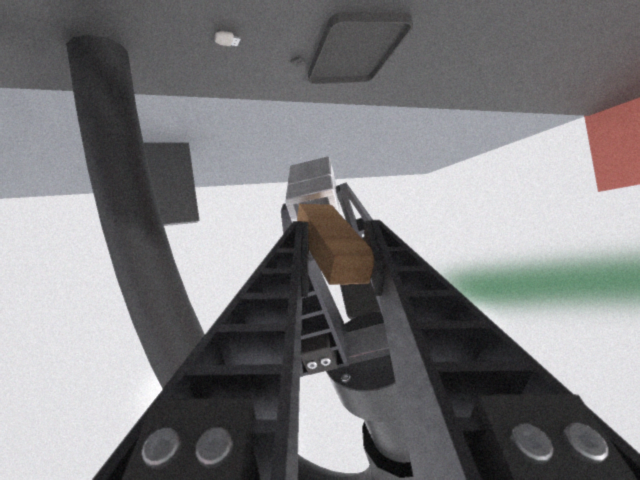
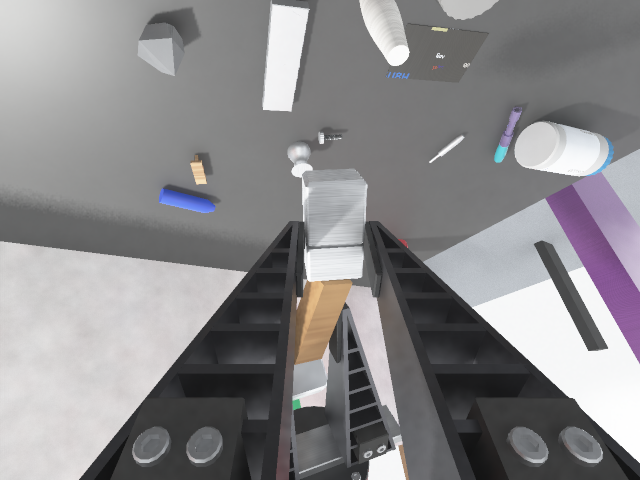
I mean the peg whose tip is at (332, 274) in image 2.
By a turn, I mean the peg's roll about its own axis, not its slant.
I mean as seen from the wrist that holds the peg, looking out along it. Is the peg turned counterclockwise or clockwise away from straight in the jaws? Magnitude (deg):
clockwise, 10°
